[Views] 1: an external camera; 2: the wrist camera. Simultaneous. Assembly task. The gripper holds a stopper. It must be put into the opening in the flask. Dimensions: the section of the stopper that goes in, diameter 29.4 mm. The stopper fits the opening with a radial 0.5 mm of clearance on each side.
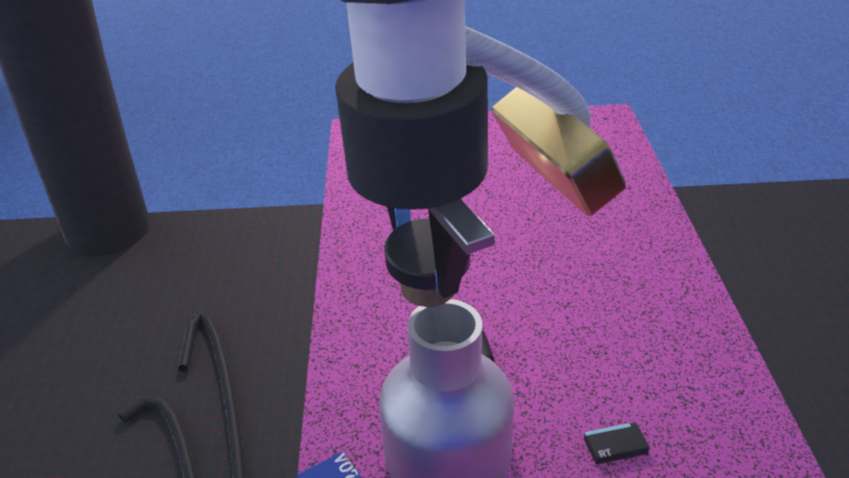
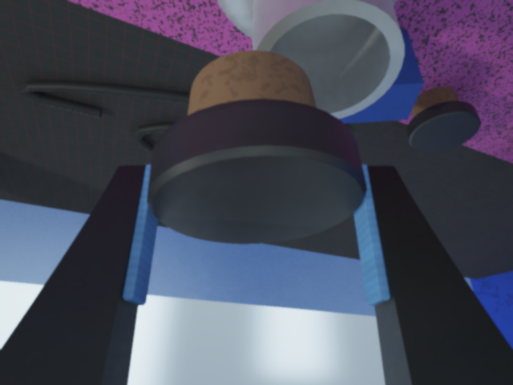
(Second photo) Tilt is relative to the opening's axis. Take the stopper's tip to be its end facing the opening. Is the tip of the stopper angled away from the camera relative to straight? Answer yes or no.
no
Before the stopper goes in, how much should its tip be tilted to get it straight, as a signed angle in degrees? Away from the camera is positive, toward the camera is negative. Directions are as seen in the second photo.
+2°
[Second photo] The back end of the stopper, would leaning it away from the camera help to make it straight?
No
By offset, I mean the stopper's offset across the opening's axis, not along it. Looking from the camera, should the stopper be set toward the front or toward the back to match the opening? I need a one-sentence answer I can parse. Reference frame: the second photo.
It should be set toward the back.
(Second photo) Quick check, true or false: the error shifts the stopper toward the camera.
True
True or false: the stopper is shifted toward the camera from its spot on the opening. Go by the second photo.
True
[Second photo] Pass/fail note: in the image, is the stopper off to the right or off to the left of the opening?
Off to the left
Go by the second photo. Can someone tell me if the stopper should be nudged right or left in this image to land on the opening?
It should be nudged right.
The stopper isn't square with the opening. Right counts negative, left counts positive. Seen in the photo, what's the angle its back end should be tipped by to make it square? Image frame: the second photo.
4°
